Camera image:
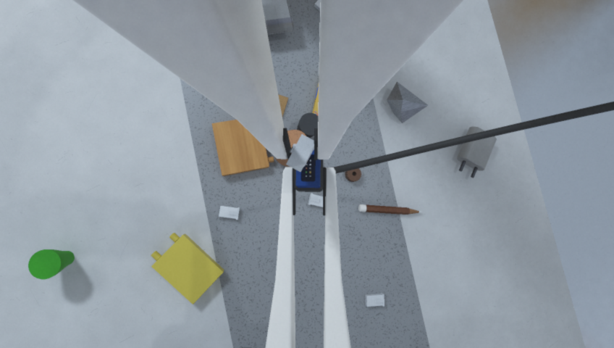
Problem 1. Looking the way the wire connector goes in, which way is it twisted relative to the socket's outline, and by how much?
Clockwise, 27°
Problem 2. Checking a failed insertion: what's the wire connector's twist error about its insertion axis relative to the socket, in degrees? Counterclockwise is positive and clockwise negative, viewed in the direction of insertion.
-27°
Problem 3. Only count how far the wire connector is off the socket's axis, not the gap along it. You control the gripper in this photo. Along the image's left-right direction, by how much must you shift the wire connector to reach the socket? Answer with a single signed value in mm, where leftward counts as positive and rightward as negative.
-1 mm
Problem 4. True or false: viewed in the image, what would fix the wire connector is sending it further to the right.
True
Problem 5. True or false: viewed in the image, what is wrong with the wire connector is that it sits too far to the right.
False
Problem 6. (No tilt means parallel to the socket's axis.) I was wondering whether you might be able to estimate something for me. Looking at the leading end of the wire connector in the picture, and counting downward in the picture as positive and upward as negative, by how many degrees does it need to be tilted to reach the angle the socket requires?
+11°
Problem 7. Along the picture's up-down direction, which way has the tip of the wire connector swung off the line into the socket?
Upward
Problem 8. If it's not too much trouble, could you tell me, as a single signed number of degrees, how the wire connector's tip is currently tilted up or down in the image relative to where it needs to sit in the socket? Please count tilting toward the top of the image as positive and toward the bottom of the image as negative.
+11°
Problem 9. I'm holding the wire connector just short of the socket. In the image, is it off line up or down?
up
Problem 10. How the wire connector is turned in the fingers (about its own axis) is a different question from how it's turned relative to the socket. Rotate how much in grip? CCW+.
+27°
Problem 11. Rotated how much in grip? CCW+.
-27°
